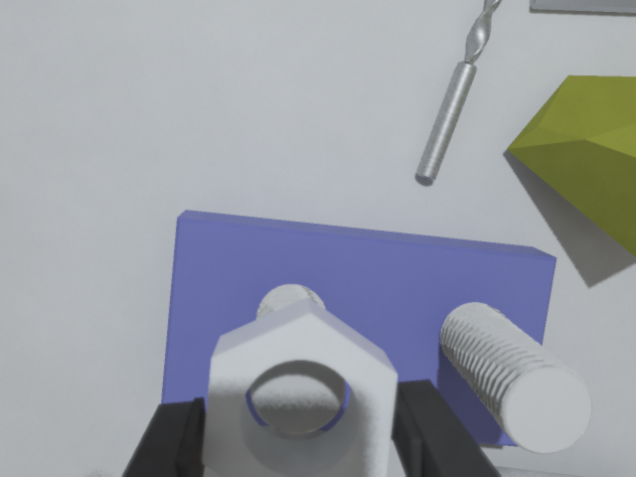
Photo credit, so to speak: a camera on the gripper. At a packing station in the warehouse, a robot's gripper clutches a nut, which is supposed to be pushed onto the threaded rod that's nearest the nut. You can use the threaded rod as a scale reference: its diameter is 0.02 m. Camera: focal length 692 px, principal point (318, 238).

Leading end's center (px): (297, 389)
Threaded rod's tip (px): (298, 390)
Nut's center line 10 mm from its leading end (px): (298, 405)
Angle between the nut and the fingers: 6°
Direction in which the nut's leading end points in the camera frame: [-0.05, -0.08, 1.00]
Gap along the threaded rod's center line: 3.4 mm
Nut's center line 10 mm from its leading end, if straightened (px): (299, 409)
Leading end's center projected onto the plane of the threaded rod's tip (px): (297, 383)
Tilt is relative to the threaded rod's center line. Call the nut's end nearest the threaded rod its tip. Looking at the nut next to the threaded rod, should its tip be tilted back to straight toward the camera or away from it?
Its tip should be tilted back toward the camera.
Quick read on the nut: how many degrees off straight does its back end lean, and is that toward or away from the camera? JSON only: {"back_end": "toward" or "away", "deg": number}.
{"back_end": "toward", "deg": 4}
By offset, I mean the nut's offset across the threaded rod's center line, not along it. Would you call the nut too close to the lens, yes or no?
Yes
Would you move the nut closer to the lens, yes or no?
No
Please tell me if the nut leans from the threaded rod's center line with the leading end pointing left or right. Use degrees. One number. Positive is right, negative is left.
0
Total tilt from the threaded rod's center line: 4°
